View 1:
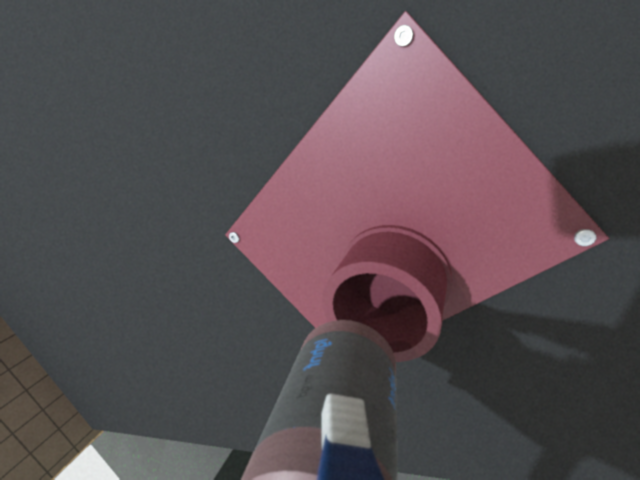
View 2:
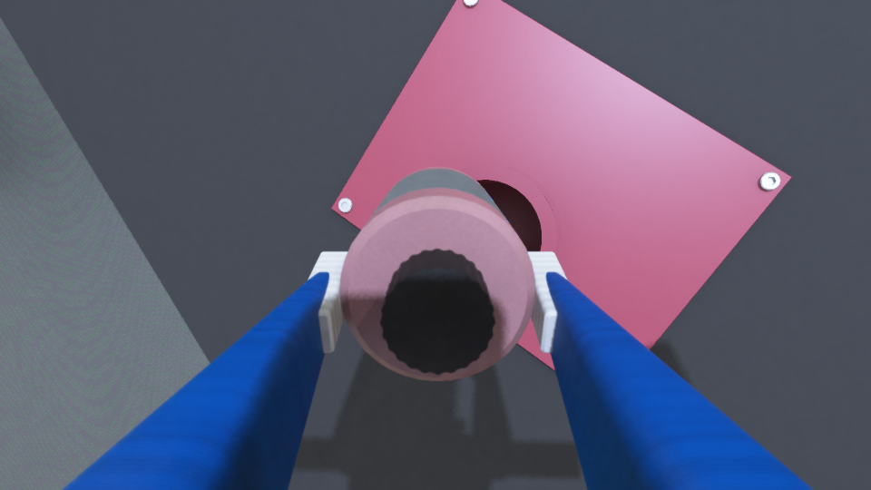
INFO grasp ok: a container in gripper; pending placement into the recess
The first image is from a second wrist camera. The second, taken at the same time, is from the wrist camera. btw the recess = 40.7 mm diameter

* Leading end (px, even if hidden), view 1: (347, 360)
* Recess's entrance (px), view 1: (377, 314)
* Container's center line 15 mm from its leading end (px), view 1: (342, 385)
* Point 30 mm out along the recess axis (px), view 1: (355, 368)
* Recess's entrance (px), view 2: (483, 237)
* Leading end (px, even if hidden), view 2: (437, 224)
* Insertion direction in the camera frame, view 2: [0.23, -0.09, 0.97]
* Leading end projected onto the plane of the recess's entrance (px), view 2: (448, 222)
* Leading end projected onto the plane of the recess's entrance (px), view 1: (360, 331)

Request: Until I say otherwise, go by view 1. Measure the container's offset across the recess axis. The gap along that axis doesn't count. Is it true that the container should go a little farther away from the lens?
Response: No

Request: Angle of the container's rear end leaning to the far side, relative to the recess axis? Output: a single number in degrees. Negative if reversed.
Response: -14

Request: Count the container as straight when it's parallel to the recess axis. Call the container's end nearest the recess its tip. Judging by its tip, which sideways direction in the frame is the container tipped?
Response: Left

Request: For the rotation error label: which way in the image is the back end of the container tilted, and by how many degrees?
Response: Right, 8°
